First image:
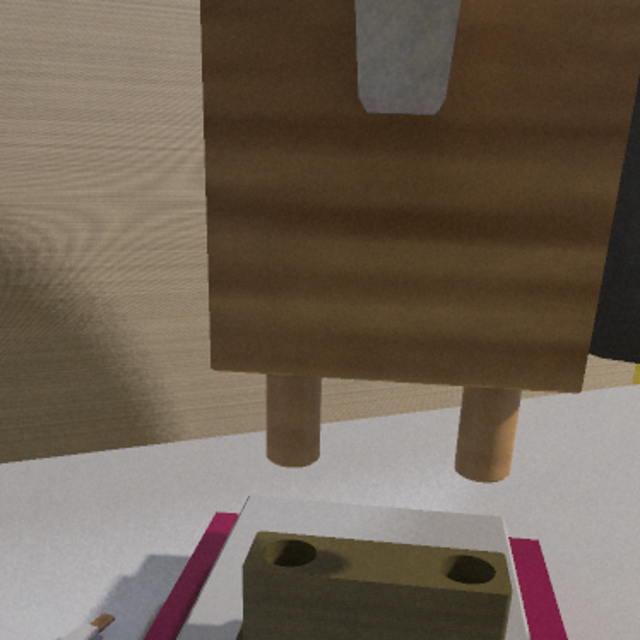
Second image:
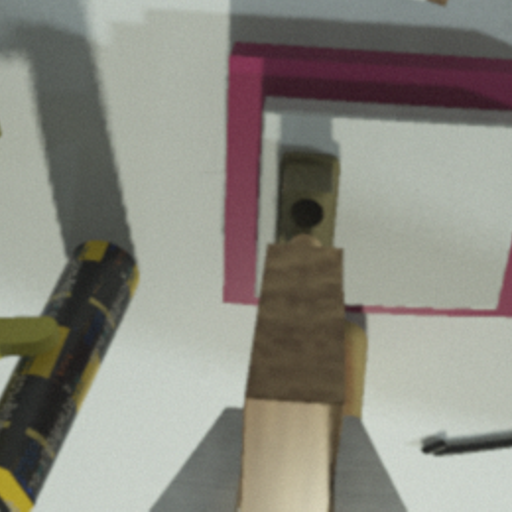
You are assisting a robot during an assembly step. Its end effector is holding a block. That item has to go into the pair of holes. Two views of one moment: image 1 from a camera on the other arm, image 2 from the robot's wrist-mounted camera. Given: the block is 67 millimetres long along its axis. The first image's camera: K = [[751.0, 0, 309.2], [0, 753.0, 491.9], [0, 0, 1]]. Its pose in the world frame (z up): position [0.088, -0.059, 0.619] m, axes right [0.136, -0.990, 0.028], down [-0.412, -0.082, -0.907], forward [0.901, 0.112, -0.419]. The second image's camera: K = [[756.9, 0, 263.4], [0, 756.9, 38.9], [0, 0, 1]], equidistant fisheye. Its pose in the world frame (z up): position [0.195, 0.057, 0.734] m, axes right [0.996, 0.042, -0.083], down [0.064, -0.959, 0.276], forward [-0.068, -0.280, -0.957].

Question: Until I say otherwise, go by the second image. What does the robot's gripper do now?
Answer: It's lined up and straight, so push it straight in.
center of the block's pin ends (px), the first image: (385, 466)
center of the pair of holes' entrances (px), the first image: (376, 560)
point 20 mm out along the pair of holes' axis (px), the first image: (385, 447)
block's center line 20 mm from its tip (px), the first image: (395, 337)
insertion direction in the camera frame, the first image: [-0.03, 0.91, 0.42]
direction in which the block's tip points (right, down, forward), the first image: [-0.03, 0.91, 0.42]
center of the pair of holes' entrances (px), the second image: (303, 259)
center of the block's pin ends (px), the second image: (300, 295)
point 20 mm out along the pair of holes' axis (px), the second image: (300, 301)
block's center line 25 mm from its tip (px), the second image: (296, 357)
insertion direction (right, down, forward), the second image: [0.08, -0.28, 0.96]
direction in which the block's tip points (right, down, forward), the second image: [0.08, -0.27, 0.96]
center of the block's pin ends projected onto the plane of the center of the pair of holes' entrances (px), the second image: (303, 260)
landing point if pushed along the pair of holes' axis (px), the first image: (378, 560)
